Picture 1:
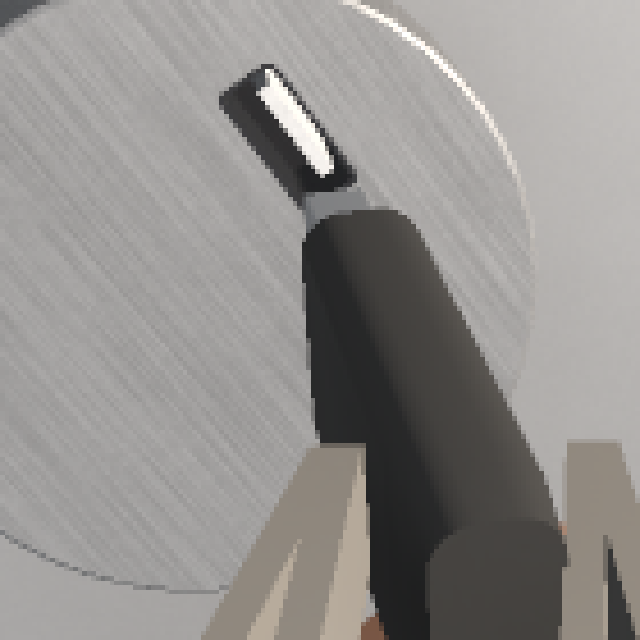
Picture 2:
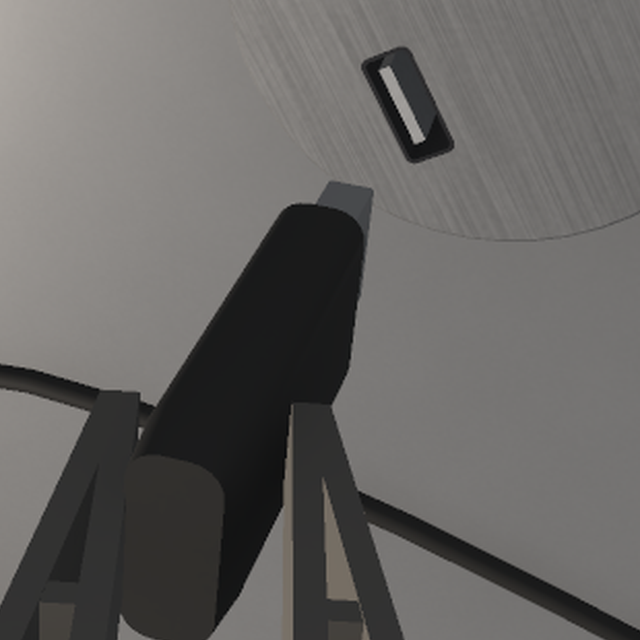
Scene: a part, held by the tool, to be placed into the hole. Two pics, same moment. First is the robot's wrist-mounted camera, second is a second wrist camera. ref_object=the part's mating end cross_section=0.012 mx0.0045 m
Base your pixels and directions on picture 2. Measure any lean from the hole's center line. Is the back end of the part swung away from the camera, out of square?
No
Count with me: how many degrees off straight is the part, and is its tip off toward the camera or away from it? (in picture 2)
3 degrees, away from the camera.
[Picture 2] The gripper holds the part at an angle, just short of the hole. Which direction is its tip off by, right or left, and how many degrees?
Right, 3 degrees
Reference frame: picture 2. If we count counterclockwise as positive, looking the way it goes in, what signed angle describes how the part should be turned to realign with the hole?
31°
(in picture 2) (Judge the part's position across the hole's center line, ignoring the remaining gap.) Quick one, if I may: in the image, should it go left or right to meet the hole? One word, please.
right
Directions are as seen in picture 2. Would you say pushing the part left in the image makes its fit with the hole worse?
Yes
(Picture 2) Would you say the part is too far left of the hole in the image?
Yes
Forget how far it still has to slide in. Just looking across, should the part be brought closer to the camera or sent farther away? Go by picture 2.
farther away
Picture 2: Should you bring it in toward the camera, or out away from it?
Out away from it
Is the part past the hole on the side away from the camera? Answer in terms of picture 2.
No
